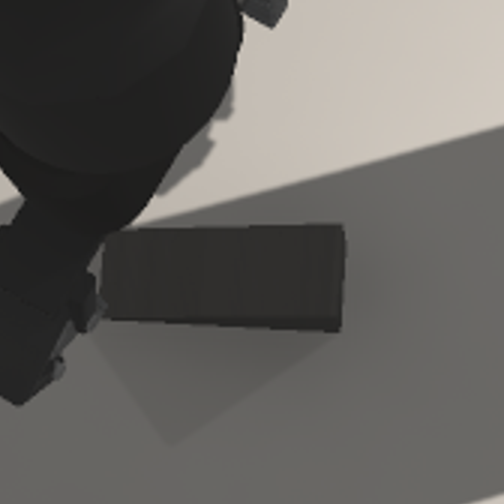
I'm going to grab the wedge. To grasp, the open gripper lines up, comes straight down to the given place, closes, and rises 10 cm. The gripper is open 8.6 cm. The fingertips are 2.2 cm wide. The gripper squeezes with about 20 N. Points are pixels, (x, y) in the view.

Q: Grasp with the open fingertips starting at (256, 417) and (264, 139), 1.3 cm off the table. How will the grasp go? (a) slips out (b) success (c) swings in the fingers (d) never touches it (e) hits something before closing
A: b
